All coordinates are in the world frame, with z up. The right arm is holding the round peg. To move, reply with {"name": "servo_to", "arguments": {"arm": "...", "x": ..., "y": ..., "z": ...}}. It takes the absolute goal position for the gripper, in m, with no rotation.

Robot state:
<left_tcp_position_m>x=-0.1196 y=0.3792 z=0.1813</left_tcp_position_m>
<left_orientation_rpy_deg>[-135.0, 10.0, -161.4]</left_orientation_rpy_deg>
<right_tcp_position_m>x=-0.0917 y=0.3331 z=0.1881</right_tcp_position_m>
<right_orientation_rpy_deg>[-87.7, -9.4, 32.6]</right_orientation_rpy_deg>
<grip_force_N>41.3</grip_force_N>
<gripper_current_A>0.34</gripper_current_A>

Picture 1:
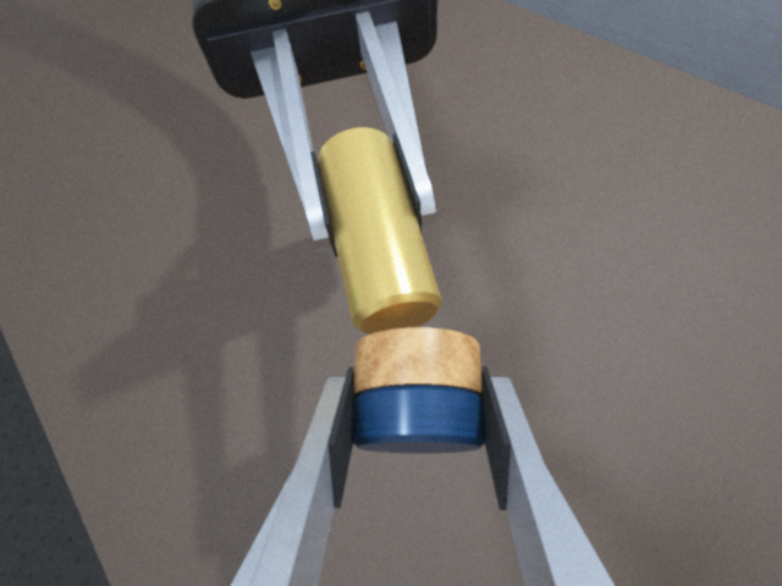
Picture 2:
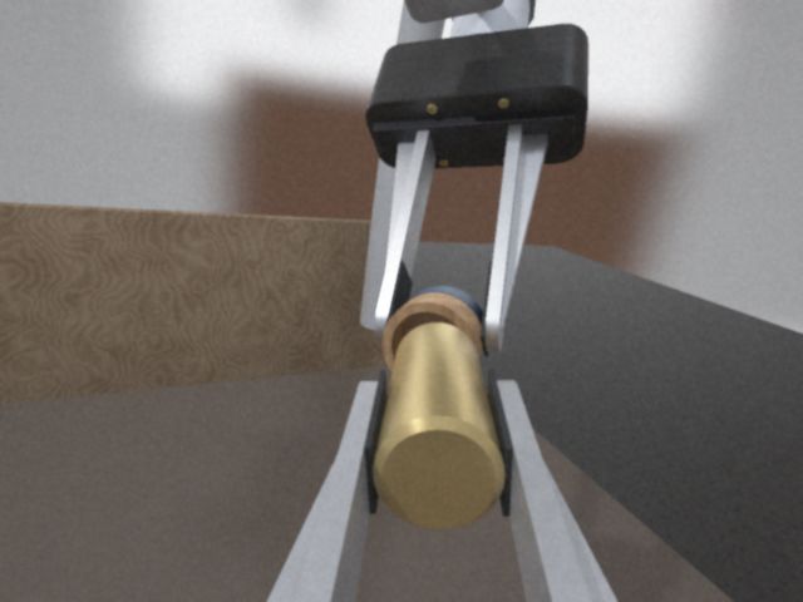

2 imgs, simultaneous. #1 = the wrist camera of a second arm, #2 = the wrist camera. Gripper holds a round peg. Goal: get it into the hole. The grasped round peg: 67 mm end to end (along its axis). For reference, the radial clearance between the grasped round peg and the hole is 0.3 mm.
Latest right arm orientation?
[-87.7, -9.4, 32.6]
